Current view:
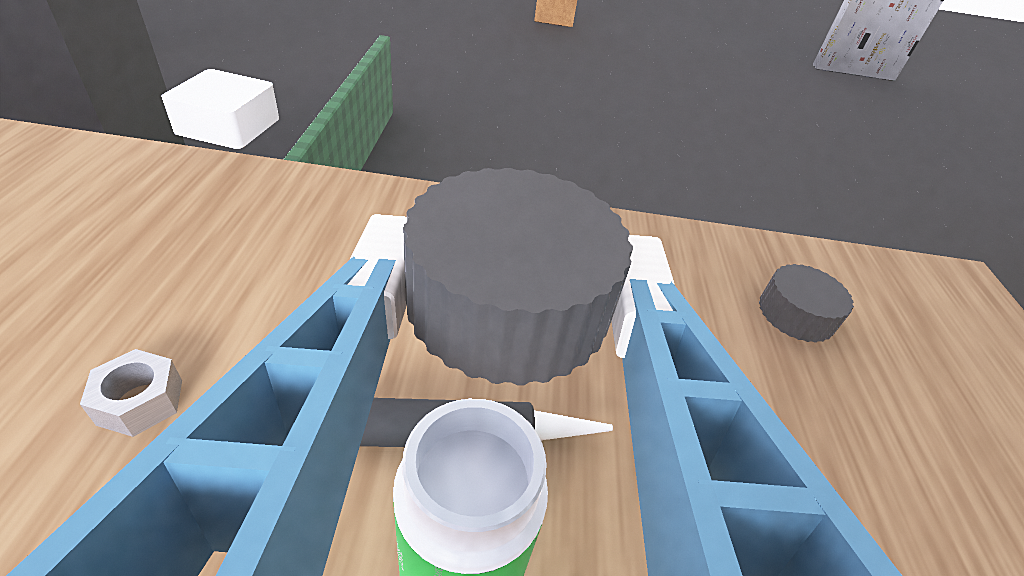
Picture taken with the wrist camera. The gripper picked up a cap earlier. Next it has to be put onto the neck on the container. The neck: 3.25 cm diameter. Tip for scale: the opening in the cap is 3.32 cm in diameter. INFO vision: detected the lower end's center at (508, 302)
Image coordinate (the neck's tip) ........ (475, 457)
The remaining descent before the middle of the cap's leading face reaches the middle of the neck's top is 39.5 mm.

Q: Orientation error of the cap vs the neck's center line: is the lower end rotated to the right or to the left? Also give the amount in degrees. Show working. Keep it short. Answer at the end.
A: Lower end at (508, 302)
10 mm back along its center line: (514, 262)
If it were straight, that would be at (514, 262)
The difference has a component of 0.2 px to the left
At about 5.63 px/mm, that's 0.2 / 5.63 = 0.0 mm
Its top leans asin(0.0 / 10) = 0° that way
Answer: 0 deg
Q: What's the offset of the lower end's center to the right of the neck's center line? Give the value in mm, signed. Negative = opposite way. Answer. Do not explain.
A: 2.3
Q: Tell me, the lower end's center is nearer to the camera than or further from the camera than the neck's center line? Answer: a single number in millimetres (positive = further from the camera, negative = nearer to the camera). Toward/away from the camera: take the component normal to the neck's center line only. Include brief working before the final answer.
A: Lower end at (508, 302), neck at (475, 457)
Gap along the axis ≈ 39.5 mm
Pushed straight on, it lands at (491, 417)
Its miss has a component of 42.2 px further from the camera
Scale that way ≈ 3.83 px/mm
Offset = 42.2 / 3.83 = 11.0 mm
Answer: 11.0
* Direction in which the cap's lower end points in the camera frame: [-0.11, 0.72, 0.68]
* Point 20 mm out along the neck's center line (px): (482, 407)
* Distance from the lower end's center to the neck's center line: 11.2 mm
